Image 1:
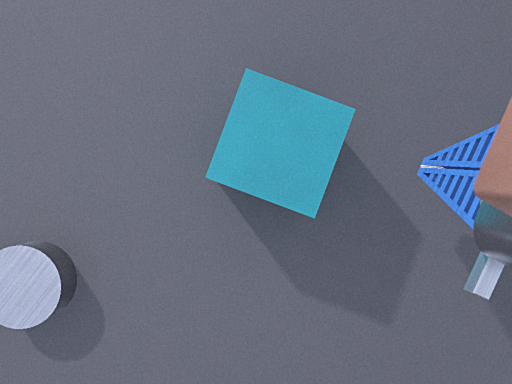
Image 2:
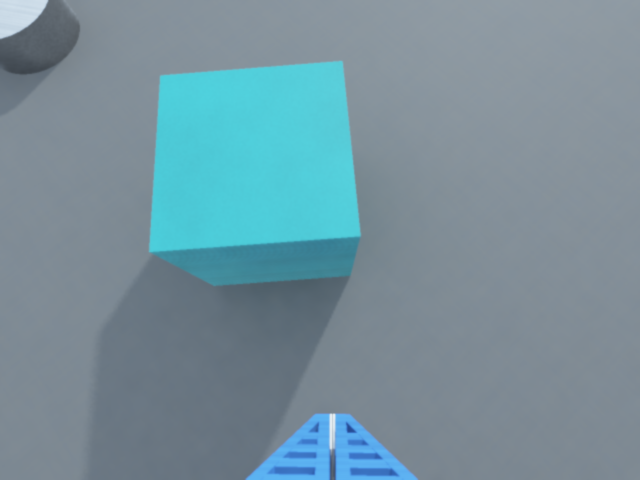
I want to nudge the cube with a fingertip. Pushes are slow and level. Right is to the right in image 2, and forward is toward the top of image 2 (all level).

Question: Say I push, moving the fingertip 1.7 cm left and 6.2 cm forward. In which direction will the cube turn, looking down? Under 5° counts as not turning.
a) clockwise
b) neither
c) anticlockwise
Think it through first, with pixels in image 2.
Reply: The push goes from (332, 434) to (279, 233).
In image 2, it goes mostly up.
The center of mass is at (268, 189). Projected to the push's height, it's at (265, 180).
The push's line passes through the center of mass.
Pushing up, through the center of mass, slides it with almost no turn.
Answer: b

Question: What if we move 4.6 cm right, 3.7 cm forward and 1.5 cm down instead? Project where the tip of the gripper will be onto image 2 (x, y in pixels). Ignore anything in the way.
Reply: (462, 310)

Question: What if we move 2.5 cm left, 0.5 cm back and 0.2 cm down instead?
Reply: (250, 452)

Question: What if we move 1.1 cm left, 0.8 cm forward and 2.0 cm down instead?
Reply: (301, 396)

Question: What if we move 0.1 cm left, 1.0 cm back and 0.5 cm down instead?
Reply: (329, 467)

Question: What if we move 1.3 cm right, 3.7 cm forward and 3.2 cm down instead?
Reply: (363, 316)
